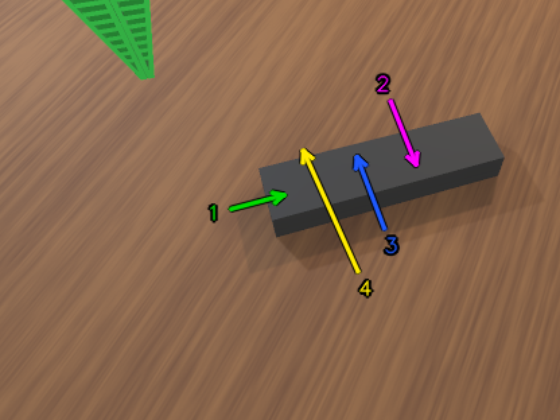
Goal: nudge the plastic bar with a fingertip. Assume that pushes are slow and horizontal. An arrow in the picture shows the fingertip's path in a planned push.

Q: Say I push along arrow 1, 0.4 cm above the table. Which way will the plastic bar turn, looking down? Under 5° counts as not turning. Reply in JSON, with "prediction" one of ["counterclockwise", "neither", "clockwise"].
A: {"prediction": "neither"}
